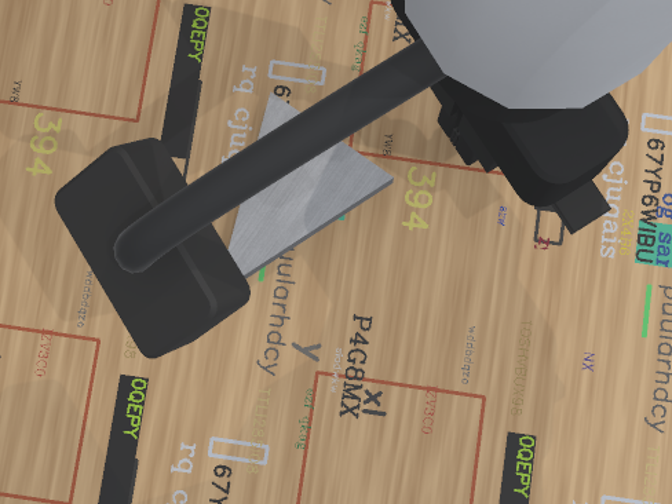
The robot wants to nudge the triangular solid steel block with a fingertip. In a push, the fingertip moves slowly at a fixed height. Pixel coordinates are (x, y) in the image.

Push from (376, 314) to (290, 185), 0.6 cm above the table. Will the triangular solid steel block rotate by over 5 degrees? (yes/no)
no

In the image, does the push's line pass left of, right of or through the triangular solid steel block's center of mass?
Through it

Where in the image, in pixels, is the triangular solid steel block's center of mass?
(294, 189)
